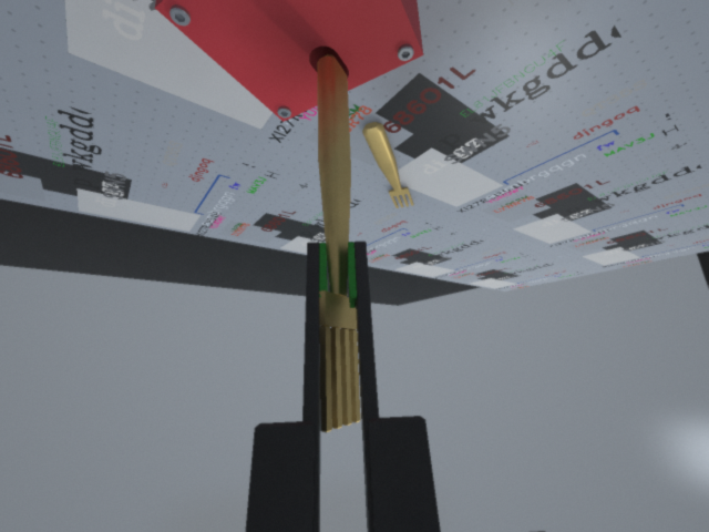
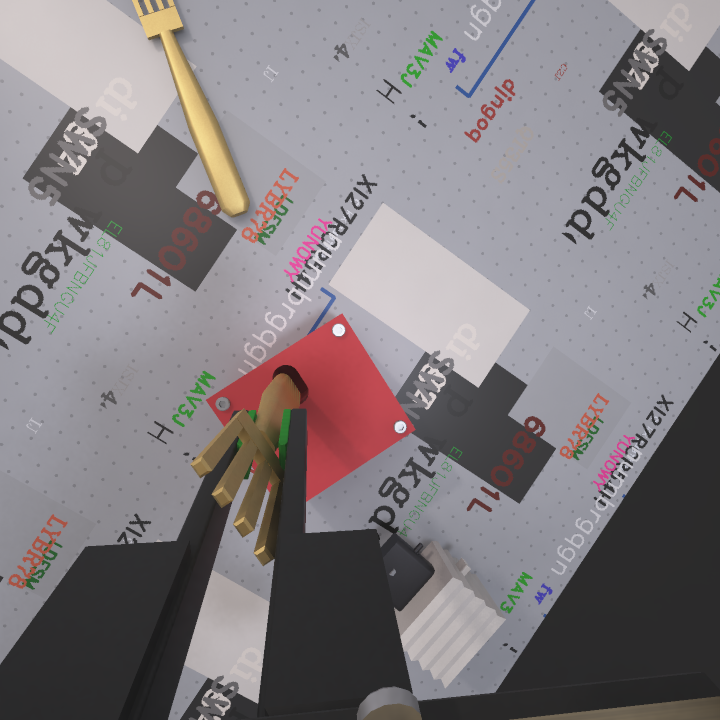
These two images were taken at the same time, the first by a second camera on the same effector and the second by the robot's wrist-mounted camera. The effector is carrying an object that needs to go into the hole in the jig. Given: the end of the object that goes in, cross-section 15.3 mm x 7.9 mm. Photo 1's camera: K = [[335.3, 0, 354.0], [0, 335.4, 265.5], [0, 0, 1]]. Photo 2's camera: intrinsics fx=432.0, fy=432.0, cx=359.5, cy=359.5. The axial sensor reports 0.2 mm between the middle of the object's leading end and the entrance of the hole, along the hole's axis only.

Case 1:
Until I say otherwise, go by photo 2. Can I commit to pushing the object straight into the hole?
Yes. It's lined up and straight, so push it straight in.

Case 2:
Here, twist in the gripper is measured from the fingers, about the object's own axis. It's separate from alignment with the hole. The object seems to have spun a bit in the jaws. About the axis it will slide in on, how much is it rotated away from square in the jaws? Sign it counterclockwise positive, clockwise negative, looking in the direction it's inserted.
32°

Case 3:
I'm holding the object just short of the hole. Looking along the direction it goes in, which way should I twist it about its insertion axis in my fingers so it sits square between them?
Clockwise
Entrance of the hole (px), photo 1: (329, 66)
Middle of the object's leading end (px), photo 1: (332, 64)
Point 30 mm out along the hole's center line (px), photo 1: (330, 129)
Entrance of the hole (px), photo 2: (290, 385)
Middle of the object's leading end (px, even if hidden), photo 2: (287, 388)
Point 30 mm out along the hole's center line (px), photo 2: (286, 395)
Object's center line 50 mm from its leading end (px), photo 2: (278, 408)
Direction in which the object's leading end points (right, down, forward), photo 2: [-0.11, -0.07, 0.99]
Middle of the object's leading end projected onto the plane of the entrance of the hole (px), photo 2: (287, 388)
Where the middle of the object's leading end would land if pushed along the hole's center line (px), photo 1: (332, 63)

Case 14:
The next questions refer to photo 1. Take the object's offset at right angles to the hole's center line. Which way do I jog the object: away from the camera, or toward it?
away

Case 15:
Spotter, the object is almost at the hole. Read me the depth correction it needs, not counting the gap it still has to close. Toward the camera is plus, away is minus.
-1.3 mm
